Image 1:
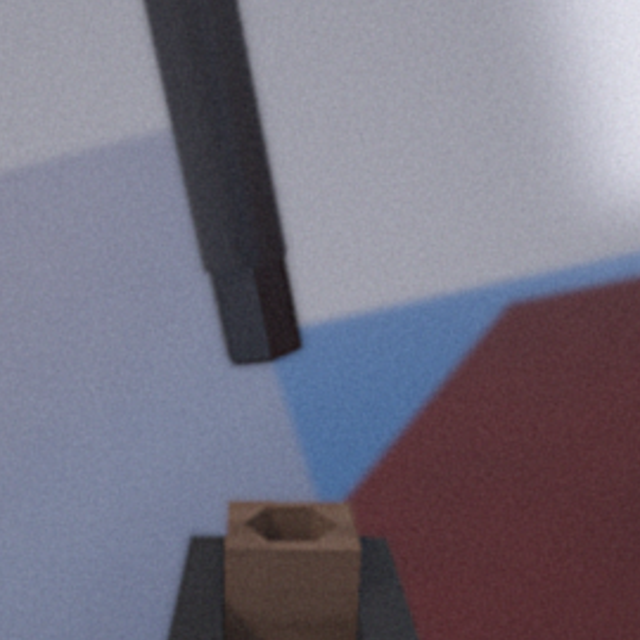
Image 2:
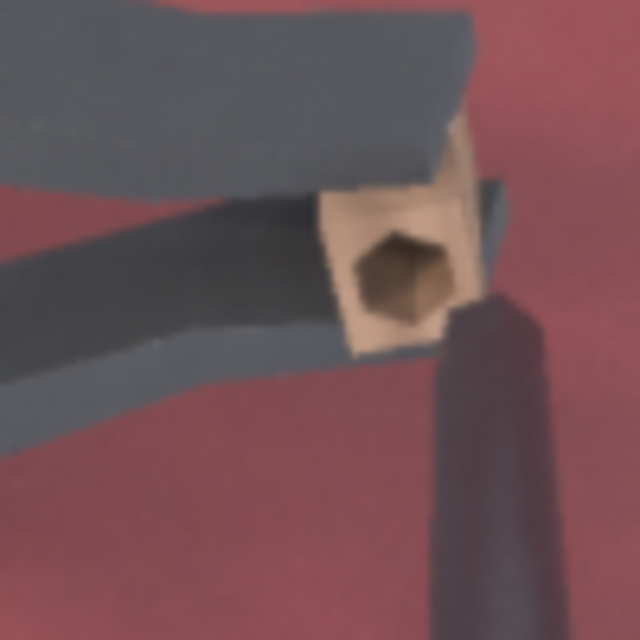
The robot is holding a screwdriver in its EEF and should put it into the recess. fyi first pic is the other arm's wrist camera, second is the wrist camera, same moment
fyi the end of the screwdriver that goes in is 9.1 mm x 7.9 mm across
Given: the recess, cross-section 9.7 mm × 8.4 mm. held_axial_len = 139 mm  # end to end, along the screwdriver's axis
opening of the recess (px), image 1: [290, 523]
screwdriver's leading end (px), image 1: [264, 355]
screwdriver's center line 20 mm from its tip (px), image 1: [224, 164]
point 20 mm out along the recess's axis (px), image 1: [295, 334]
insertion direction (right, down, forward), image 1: [-0.02, 0.95, 0.30]
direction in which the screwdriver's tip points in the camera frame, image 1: [0.20, 0.94, 0.28]
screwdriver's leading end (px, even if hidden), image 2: [489, 341]
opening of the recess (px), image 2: [404, 279]
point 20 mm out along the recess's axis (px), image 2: [408, 414]
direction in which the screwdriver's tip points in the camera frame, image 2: [0.00, -0.50, 0.86]
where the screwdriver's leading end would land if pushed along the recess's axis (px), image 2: [482, 236]
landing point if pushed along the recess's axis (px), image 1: [262, 495]
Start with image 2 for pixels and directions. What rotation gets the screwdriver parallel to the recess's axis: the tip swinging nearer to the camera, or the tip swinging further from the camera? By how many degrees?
13 degrees nearer
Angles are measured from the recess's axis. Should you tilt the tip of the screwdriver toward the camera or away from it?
toward
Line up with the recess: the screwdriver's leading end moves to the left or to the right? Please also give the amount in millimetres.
7 mm left
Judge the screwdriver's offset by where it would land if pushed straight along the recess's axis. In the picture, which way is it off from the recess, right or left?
right
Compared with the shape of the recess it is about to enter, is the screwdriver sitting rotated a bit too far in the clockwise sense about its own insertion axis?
Yes
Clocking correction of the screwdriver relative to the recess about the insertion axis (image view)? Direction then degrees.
CCW 21 deg
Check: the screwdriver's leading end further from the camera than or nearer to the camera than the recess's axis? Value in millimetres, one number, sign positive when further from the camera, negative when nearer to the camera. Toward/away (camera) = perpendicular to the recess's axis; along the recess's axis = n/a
-4
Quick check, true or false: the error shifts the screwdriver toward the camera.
True
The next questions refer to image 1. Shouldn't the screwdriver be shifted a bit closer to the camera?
Yes
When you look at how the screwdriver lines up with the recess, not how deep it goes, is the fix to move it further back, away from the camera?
No
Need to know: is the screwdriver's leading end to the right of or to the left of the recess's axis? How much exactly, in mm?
3 mm left
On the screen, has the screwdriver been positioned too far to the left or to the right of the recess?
It has been positioned too far to the left.
